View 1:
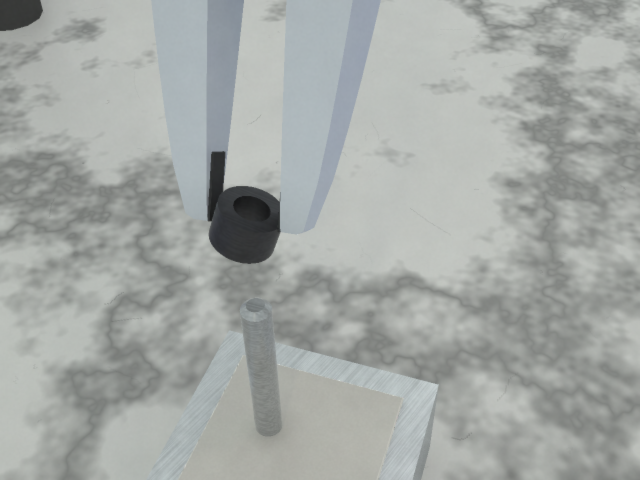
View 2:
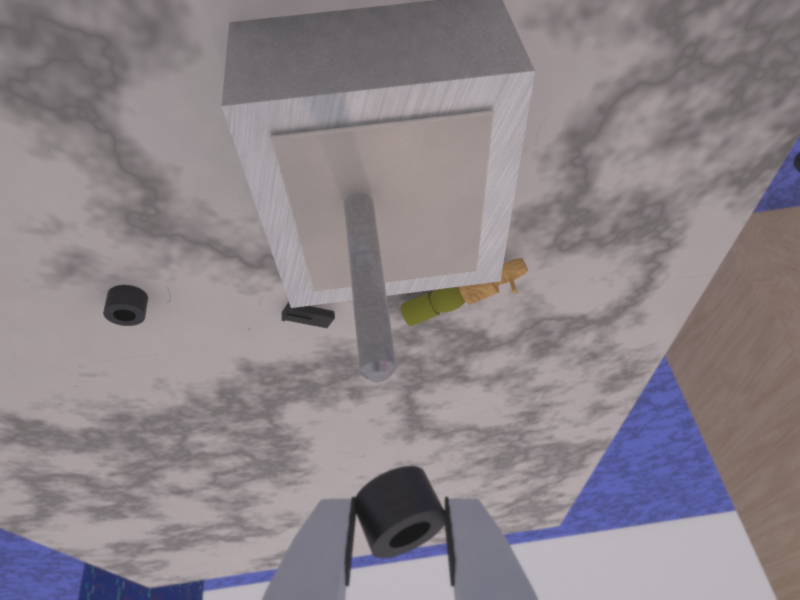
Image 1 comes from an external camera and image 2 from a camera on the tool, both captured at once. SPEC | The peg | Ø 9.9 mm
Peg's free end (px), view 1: (255, 305)
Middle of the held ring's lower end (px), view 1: (241, 240)
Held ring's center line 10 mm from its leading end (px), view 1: (250, 213)
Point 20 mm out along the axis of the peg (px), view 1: (250, 257)
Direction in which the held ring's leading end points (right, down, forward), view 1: [-0.30, 0.72, 0.63]
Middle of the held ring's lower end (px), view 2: (389, 489)
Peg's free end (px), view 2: (379, 376)
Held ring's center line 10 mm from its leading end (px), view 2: (406, 527)
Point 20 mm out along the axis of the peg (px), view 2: (387, 449)
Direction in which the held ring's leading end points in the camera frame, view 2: [-0.40, -0.65, 0.64]
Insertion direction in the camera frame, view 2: [-0.13, -0.80, 0.58]
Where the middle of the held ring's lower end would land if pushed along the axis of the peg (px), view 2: (377, 381)
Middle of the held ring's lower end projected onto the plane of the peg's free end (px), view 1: (250, 310)
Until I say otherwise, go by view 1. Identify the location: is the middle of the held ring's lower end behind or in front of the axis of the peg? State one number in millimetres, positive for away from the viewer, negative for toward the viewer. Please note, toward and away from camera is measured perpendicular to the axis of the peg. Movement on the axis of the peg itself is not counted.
-2
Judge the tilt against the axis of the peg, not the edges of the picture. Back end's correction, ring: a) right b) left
b
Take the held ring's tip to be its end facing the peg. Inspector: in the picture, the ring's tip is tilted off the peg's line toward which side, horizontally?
Left
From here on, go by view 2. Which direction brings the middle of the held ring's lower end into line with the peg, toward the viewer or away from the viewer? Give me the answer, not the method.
Toward
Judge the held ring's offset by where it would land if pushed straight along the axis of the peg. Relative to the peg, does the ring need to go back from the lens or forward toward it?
Forward toward the lens, 2 mm.
